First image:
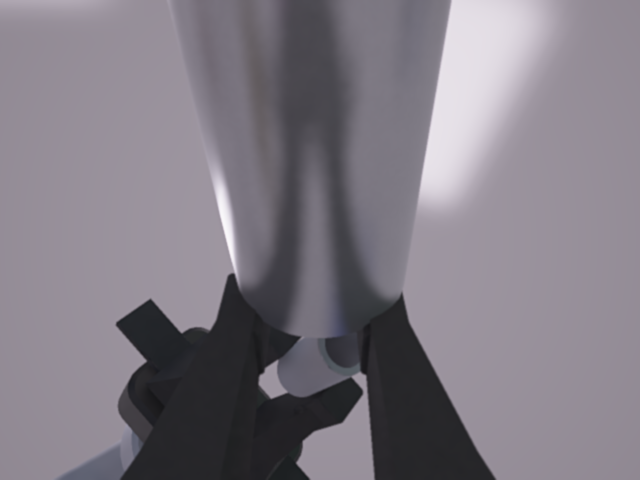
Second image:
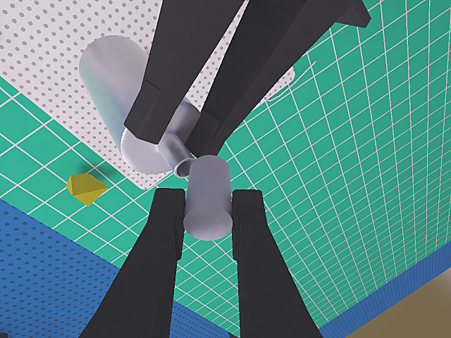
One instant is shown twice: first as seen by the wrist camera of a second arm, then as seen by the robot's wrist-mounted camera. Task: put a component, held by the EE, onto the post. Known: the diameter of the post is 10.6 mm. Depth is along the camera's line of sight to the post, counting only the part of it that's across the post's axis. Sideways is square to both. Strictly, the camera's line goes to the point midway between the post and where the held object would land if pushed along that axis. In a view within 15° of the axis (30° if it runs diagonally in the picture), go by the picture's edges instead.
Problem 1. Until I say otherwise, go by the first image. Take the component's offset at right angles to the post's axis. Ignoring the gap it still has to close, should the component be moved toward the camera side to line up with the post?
No

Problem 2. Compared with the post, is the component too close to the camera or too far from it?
Too close

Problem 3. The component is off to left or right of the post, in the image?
Right

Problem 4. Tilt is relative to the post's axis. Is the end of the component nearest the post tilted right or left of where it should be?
right

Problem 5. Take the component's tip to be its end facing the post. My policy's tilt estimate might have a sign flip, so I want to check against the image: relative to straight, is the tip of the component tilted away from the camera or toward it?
The tip is tilted toward the camera.

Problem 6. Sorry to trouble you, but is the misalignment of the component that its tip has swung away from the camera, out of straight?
No
